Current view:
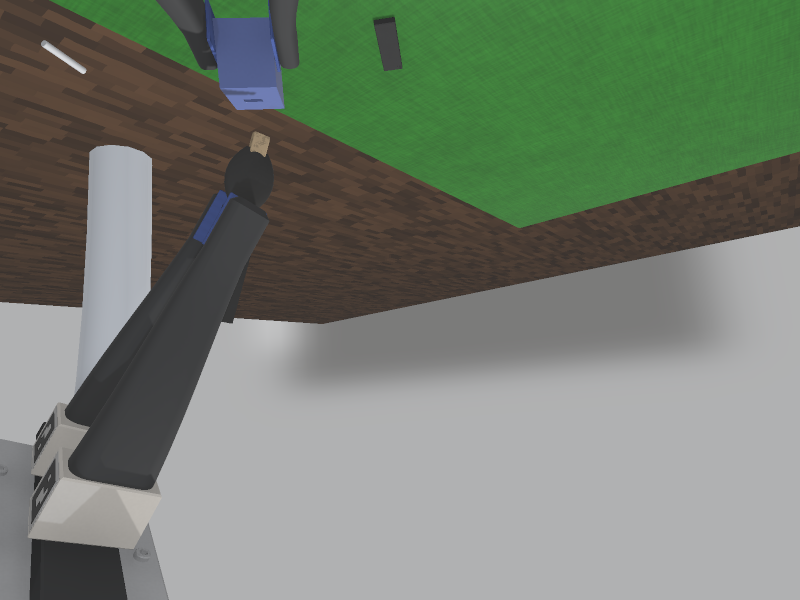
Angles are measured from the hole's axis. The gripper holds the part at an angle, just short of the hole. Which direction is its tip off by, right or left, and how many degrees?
Right, 19.8 degrees
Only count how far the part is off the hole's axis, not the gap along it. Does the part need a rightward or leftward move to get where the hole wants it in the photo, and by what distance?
Leftward, 1.5 mm
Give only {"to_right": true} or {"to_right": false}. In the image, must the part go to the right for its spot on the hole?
{"to_right": false}
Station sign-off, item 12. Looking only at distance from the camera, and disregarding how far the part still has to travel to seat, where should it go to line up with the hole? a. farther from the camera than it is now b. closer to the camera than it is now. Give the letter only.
a
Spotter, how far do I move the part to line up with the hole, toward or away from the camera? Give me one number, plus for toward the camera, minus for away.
-9.5 mm
